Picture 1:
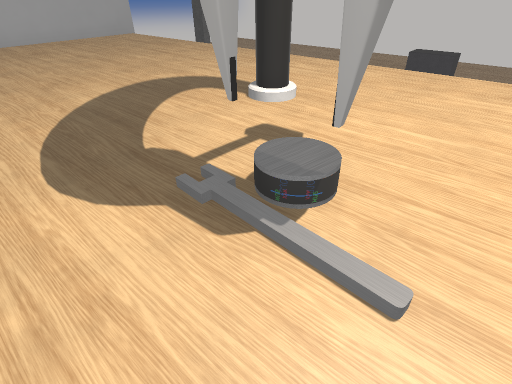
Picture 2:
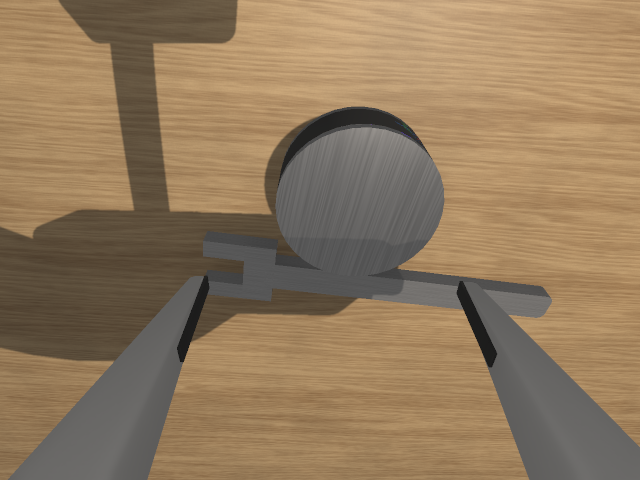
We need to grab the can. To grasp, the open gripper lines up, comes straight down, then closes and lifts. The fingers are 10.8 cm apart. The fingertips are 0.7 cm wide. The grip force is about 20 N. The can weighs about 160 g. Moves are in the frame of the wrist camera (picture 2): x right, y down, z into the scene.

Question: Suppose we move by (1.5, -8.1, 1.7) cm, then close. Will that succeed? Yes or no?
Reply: No

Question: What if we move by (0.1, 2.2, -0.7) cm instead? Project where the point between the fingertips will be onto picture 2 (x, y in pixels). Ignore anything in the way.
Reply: (336, 340)

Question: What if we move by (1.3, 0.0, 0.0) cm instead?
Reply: (363, 283)

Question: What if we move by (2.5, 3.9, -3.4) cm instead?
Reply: (409, 406)

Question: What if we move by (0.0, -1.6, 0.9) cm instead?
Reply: (333, 245)

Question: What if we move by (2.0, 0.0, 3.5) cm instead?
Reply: (370, 276)

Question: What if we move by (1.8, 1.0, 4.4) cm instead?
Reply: (364, 293)

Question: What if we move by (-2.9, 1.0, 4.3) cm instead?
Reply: (278, 293)
